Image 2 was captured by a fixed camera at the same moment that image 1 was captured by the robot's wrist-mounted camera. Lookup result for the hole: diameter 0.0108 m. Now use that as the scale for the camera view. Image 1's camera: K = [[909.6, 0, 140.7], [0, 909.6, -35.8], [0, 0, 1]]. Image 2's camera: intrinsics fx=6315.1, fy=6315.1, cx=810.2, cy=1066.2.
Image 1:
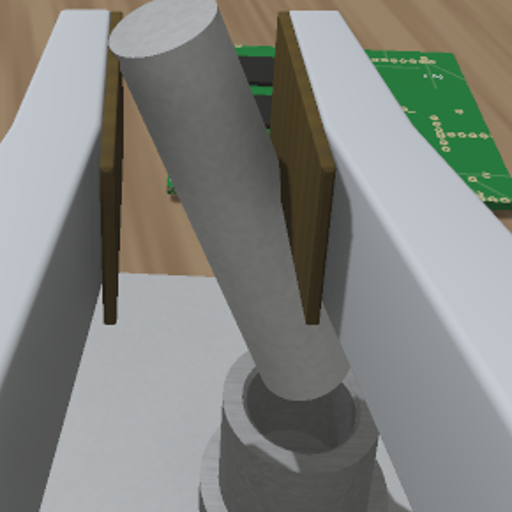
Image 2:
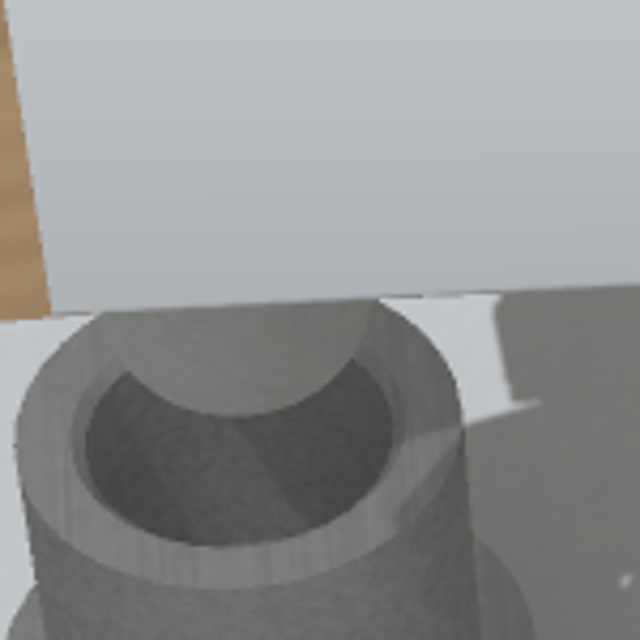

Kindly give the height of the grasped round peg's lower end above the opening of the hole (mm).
6.5

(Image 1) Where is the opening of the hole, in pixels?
[300, 401]

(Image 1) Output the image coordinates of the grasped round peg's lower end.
[305, 358]

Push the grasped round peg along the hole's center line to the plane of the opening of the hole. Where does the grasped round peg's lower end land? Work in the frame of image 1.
[300, 405]

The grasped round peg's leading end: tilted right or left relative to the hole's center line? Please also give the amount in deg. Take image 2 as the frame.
0°

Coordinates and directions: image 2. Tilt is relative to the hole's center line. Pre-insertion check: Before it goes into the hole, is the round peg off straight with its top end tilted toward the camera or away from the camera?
Its top end is tilted 21° toward the camera.

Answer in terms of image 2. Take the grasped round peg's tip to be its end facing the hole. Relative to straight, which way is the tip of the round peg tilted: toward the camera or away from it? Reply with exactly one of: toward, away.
away

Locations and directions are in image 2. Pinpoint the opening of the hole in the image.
[238, 427]

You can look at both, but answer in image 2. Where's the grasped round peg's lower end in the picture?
[236, 292]

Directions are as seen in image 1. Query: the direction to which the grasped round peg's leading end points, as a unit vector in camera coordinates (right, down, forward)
[0.36, 0.85, 0.39]

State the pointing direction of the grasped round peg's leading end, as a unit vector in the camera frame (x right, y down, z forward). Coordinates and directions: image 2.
[-0.04, 0.32, 0.95]

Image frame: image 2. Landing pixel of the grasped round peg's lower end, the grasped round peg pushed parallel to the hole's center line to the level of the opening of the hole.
[252, 428]

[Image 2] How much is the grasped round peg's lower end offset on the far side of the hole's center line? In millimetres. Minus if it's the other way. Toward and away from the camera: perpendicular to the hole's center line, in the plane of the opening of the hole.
-0.1

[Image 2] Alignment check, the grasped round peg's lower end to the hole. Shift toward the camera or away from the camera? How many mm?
0.1 mm away

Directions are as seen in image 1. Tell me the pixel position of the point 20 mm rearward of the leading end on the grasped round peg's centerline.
[239, 203]

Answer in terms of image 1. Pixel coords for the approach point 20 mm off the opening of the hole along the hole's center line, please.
[316, 246]

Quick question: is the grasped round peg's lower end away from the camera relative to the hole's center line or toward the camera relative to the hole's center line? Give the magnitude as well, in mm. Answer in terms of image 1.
0.5 mm toward
